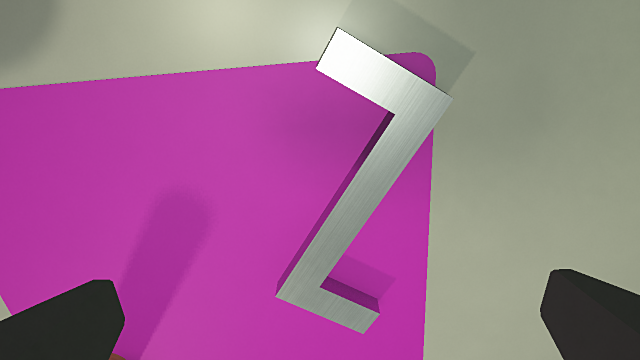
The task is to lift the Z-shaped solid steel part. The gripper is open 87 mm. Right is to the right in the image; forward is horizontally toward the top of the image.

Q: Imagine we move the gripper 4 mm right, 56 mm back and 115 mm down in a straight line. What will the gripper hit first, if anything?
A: Nothing
